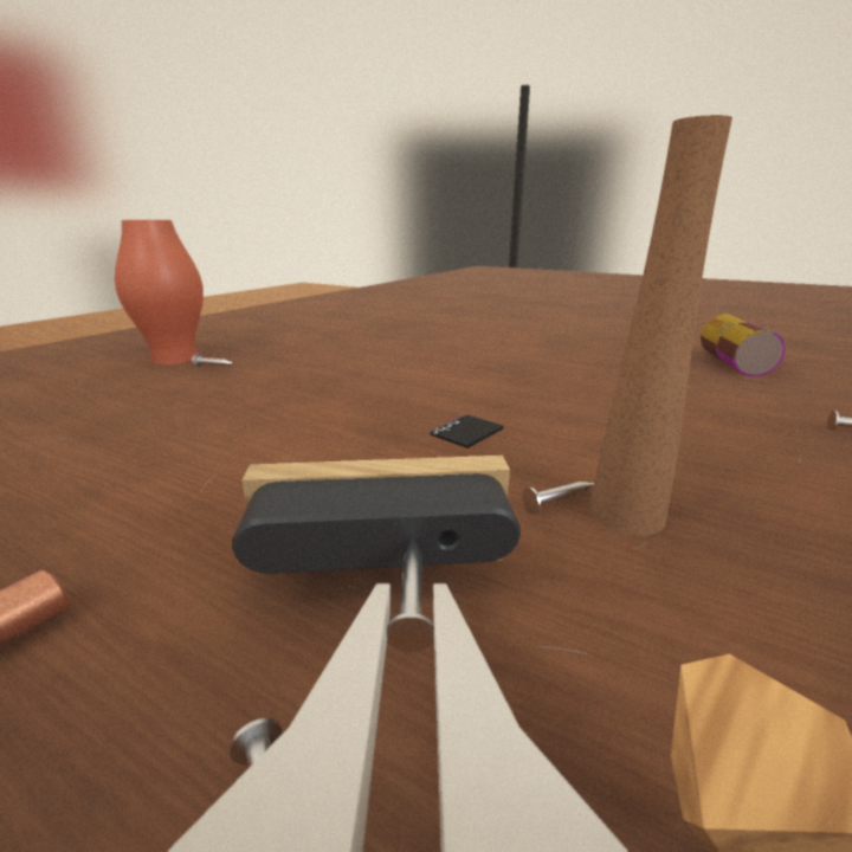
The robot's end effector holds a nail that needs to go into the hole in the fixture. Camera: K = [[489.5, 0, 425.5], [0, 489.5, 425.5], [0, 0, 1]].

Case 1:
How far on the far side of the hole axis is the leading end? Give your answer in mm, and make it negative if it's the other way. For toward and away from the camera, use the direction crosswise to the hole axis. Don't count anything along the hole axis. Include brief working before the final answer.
Leading end at (413, 540), hole at (448, 539)
Gap along the axis ≈ 0.2 mm
Pushed straight in, it lands at (413, 540)
Its miss has a component of 5.5 px to the near side
Scale that way ≈ 3.09 px/mm
Offset = 5.5 / 3.09 = 1.8 mm
So: -1.8
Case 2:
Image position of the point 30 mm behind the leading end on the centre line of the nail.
(410, 631)
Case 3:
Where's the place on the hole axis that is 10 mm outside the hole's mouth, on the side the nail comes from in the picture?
(453, 564)
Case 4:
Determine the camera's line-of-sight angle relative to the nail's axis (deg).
39 degrees
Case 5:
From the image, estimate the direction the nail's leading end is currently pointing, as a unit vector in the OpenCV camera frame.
[0.00, -0.43, 0.90]
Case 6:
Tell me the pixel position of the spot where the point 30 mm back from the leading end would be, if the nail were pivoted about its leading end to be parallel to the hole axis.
(422, 627)
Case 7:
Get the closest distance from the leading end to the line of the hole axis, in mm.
9.4 mm
